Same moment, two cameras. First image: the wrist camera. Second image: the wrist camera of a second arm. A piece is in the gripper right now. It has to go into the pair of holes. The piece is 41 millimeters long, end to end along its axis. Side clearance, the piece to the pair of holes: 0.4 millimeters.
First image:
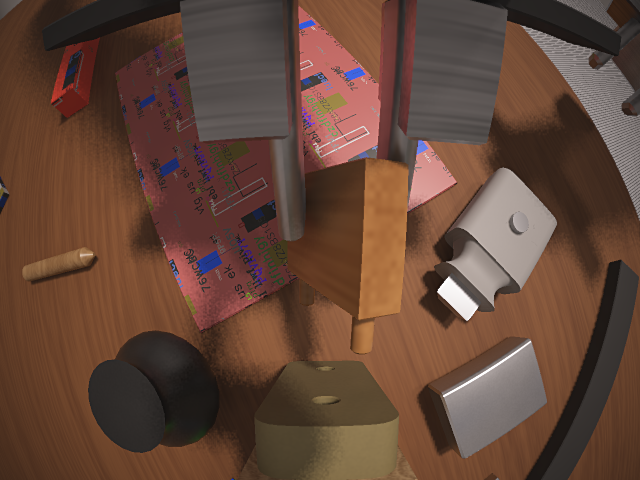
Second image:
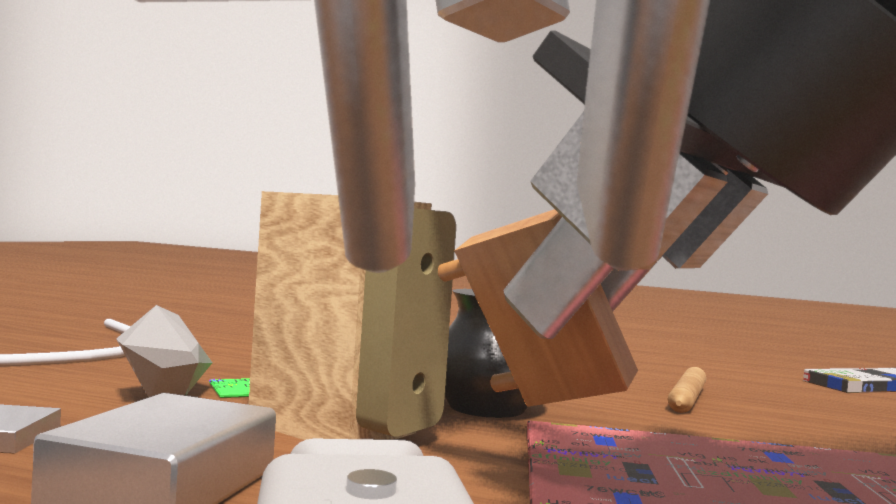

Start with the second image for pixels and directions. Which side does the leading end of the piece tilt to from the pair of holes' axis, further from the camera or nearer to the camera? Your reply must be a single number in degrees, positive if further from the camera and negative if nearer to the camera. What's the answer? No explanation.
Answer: 5.6
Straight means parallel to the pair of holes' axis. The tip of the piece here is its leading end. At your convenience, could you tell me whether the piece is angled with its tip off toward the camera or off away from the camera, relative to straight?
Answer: Away
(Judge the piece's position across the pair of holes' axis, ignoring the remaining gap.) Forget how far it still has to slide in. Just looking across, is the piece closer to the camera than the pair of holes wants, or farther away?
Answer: closer
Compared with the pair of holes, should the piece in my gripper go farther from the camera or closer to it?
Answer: It should go farther from the camera.
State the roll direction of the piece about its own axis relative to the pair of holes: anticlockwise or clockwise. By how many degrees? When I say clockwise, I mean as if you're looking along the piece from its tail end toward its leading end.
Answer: Anticlockwise, 23.3°
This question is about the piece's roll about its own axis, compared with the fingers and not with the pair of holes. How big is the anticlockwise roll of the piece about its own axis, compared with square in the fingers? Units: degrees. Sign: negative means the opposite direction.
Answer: 23.0
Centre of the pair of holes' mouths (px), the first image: (325, 381)
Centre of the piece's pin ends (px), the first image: (328, 323)
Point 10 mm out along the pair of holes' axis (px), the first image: (325, 346)
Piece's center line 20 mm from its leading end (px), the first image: (331, 252)
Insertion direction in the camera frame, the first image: [0.01, 0.97, -0.24]
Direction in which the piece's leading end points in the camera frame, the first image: [-0.03, 1.00, 0.09]
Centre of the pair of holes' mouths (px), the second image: (423, 323)
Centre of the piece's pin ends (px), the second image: (468, 329)
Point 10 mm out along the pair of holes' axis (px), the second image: (450, 328)
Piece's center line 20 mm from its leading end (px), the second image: (527, 315)
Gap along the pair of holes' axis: 17 mm
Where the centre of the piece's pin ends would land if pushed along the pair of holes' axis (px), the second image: (421, 321)
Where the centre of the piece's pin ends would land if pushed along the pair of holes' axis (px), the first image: (329, 381)
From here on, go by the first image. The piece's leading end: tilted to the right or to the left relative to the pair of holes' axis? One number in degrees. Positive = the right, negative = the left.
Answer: -2.5
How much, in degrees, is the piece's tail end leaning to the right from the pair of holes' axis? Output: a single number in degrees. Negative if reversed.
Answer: 2.5
